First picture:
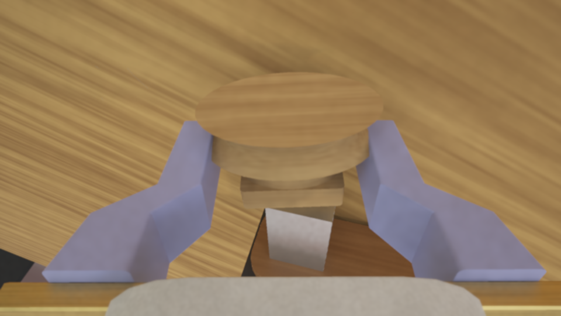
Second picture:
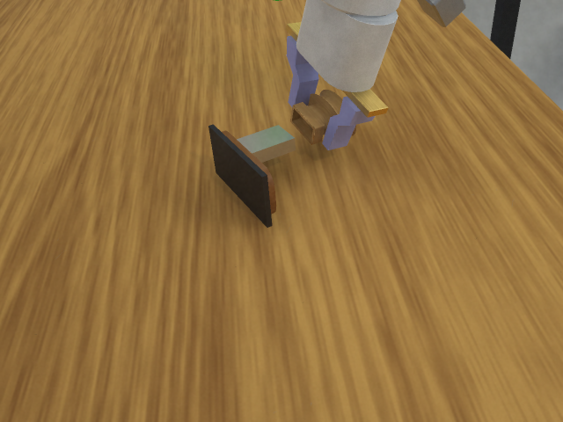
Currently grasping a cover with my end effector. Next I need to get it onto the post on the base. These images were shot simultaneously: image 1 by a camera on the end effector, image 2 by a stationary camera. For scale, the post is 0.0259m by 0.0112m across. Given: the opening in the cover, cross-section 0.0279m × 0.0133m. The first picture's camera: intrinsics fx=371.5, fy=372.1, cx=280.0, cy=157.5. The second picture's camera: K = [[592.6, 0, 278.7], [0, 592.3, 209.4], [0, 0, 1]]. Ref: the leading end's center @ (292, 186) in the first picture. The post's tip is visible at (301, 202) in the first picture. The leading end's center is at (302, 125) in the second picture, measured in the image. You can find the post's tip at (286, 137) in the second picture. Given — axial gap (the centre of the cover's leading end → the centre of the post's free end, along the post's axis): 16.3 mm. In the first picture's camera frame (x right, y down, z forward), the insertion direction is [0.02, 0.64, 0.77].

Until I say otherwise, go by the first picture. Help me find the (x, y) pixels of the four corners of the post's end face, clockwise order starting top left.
(273, 184), (337, 197), (332, 222), (265, 207)
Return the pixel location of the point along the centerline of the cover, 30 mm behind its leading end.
(288, 121)
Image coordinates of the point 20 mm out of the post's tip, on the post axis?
(303, 170)
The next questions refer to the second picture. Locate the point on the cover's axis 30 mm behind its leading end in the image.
(331, 114)
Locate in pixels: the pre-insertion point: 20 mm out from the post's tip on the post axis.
(308, 129)
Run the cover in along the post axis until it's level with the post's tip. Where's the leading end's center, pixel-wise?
(284, 131)
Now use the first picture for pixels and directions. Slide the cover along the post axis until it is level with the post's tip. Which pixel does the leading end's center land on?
(291, 211)
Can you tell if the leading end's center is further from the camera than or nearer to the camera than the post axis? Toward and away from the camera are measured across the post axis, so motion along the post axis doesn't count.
Nearer
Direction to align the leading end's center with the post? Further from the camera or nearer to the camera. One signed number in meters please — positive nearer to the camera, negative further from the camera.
-0.004
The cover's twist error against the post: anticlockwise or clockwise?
The twist error is anticlockwise.
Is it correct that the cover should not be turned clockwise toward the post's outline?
No
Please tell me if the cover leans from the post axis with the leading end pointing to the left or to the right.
Right
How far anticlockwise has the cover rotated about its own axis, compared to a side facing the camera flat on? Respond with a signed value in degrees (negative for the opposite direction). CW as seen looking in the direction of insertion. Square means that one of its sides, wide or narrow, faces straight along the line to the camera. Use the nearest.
-1
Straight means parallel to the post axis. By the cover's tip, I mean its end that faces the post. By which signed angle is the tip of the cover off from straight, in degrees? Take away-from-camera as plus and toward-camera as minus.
-3°
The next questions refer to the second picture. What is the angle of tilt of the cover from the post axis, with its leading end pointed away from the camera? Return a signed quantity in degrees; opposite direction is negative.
-4
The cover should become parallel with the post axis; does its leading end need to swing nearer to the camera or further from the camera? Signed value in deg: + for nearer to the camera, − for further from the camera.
-4
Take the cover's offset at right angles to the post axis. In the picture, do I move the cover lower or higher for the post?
Move it lower in the picture.
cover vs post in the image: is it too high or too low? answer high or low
high
